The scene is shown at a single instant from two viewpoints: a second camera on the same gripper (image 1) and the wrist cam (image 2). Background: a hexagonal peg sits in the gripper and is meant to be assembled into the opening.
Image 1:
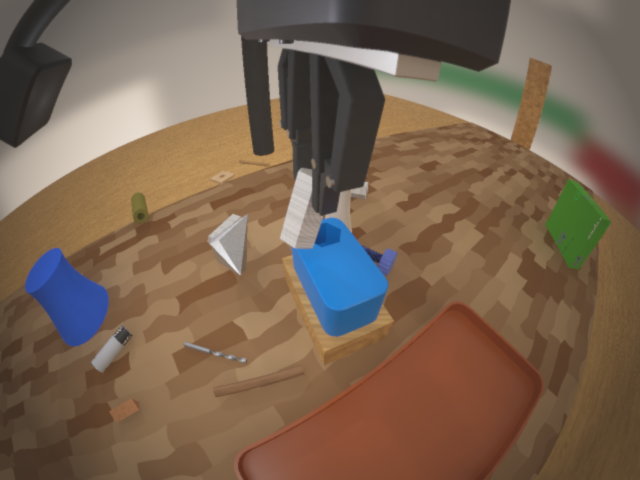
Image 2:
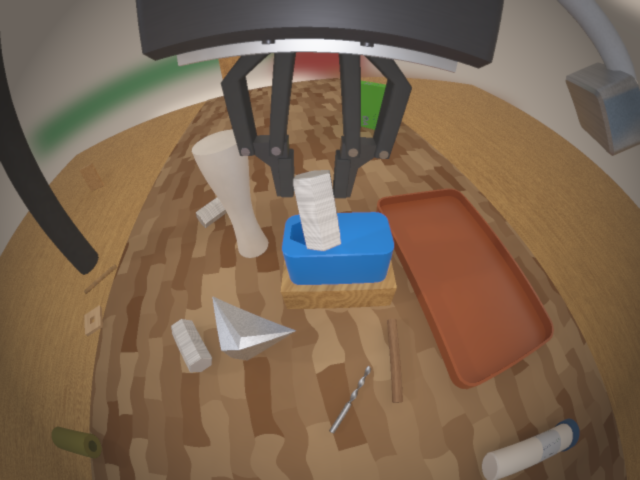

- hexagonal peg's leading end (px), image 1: (297, 240)
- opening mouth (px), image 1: (324, 234)
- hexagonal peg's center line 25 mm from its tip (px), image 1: (308, 202)
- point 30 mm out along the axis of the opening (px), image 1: (324, 198)
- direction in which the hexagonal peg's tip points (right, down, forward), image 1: [-0.29, 0.85, 0.44]
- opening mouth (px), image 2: (306, 231)
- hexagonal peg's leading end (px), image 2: (324, 242)
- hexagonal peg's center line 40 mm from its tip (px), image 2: (312, 177)
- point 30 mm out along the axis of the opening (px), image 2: (302, 198)
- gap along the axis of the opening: 14.0 mm
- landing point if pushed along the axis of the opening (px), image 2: (325, 256)
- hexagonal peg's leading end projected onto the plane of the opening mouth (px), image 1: (298, 255)

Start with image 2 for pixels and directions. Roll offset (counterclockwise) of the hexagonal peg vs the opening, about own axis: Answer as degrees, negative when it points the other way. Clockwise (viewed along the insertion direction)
1

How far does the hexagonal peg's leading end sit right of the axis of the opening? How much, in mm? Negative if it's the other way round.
10.6

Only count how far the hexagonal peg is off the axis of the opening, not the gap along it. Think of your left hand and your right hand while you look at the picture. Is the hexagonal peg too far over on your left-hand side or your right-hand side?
It's too far over on the right-hand side.

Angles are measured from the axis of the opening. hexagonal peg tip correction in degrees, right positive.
-5

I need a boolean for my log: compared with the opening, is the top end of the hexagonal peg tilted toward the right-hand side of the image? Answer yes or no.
no

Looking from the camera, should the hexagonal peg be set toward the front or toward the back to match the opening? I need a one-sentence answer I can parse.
It should be set toward the back.

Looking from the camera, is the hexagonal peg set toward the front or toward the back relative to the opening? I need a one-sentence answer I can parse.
It is set toward the front.

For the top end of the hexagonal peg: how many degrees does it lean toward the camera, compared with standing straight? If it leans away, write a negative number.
-23°

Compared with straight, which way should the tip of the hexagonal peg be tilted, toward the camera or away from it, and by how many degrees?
Away from the camera, 23°

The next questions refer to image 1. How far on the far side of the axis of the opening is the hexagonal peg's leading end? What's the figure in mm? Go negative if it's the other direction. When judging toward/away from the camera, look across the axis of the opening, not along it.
-20.3

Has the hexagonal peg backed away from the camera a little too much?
No
